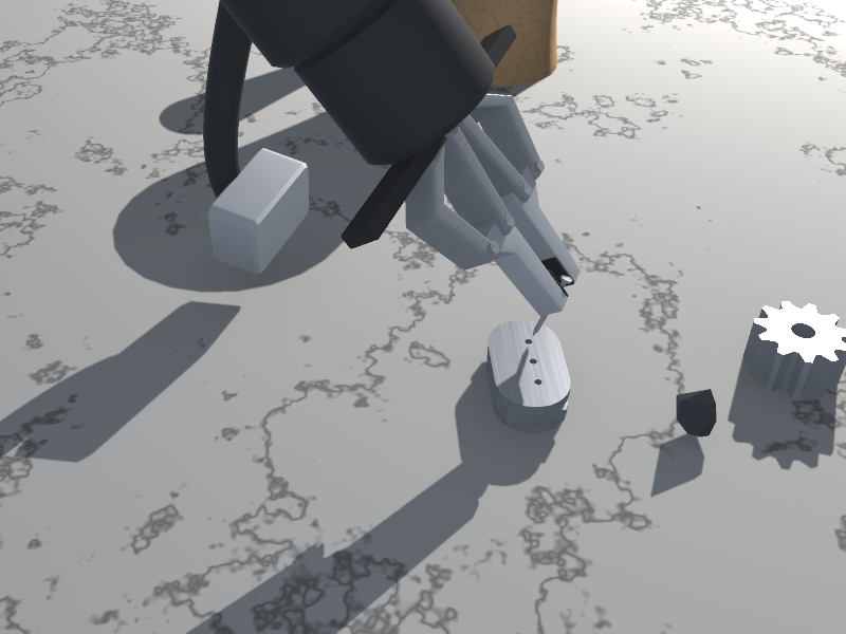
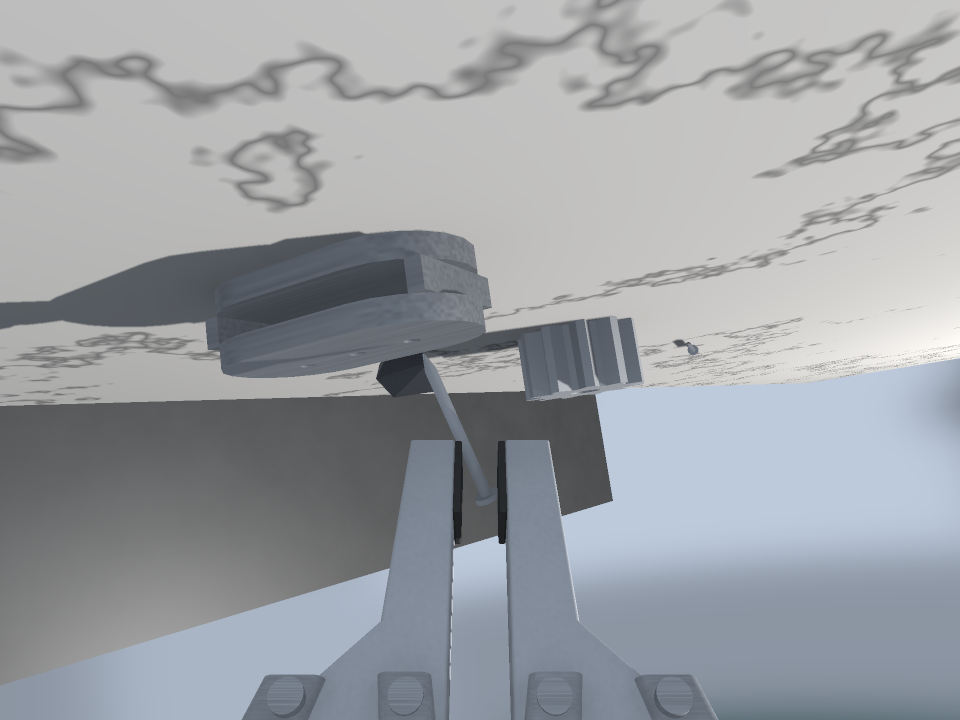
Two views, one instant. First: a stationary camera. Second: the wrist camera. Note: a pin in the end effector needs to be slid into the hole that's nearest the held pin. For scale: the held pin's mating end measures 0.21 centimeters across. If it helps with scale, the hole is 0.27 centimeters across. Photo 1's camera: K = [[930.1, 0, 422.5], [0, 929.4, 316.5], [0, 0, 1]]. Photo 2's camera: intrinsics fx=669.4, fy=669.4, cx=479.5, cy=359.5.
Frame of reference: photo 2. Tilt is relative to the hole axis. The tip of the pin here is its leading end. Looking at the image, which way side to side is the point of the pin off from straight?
Left

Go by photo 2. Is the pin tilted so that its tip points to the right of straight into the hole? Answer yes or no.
no

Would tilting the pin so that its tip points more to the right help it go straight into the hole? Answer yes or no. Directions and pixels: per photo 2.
yes

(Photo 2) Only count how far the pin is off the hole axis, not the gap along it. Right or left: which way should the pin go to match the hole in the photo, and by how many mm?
Left, 1.6 mm

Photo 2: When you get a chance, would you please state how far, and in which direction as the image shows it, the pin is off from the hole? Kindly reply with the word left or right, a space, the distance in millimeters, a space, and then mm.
right 1.6 mm

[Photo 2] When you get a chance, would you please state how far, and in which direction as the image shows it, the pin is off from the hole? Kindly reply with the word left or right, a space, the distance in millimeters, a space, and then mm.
right 1.6 mm

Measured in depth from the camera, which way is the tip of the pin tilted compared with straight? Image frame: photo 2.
Toward the camera

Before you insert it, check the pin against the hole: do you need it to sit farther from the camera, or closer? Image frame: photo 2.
Closer

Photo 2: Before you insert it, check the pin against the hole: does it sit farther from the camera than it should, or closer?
Farther
